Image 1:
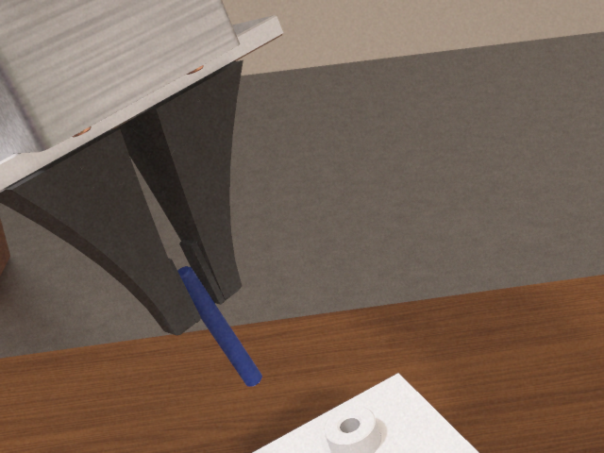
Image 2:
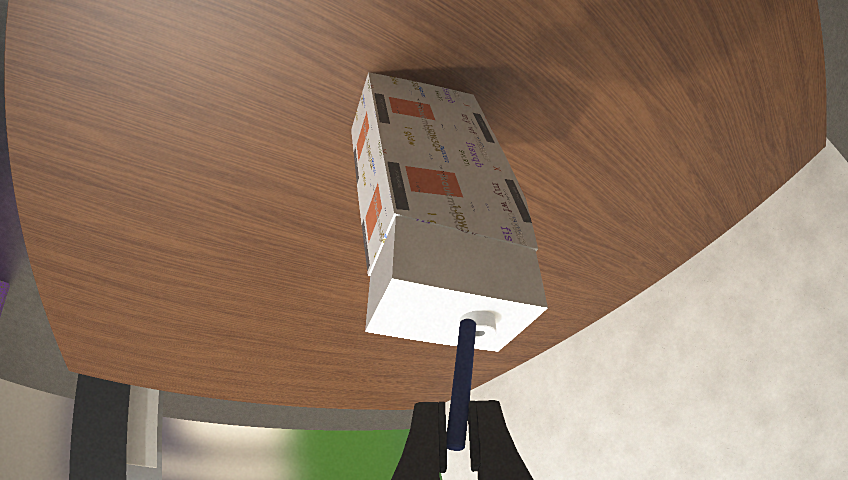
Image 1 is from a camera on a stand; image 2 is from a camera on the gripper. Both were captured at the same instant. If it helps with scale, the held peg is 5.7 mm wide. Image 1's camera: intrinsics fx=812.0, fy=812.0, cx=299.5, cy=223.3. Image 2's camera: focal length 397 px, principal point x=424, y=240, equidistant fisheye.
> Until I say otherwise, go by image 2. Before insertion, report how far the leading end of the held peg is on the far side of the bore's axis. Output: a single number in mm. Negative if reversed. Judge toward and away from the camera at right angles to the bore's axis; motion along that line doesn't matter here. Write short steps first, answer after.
Image 2: tip at x=468, y=322, bore at x=478, y=334
Image 1: tip at x=254, y=380, bore at x=349, y=423
Let g be the gap along the axis, d the offset away from image 2's camera, and s the offset to the right in image 2
s ≈ -3.5 mm
In image 2 it looks -4.5 mm out along the axis: 0.89 g + 0.45 d + 0.01 s = -4.5
In image 1 it looks 21.0 mm out along the axis: 0.75 g - 0.49 d + 0.44 s = 21.0
Solving: g = 10.3 mm, d = -30.3 mm
So: -30.3
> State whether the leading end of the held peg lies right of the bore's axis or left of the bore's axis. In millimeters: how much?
left, 3.5 mm
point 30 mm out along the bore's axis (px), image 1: x=321, y=342
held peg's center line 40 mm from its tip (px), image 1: x=189, y=282
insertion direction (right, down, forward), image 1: [0.28, 0.84, 0.46]
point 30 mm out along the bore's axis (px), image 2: x=483, y=403
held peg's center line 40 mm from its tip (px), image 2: x=456, y=435
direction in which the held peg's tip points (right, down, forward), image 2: [0.14, -0.69, 0.71]
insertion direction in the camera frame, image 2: [0.00, -0.76, 0.65]
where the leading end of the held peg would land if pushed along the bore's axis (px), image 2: x=466, y=297
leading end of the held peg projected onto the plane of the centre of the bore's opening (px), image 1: x=264, y=405
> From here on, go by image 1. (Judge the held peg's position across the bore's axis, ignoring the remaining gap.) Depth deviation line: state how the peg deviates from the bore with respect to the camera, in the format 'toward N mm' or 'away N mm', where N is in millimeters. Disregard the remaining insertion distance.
away 21.6 mm
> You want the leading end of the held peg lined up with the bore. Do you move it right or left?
right
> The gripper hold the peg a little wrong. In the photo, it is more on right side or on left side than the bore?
Left side
